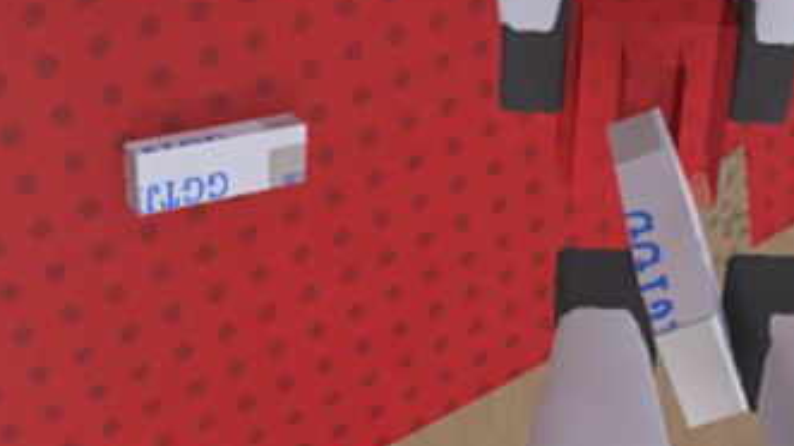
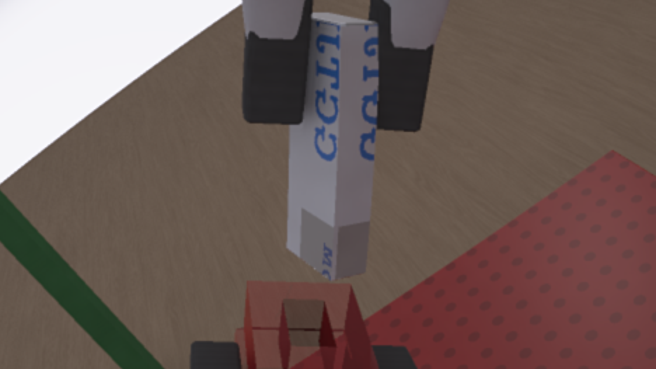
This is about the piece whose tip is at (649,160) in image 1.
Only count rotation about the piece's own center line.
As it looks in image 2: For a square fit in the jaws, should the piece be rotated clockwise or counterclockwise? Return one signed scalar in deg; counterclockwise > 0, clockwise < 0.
-24

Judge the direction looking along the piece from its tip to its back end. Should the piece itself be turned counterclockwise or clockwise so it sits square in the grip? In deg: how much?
Counterclockwise, 24°

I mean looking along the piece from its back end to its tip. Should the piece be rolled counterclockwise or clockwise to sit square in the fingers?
Clockwise
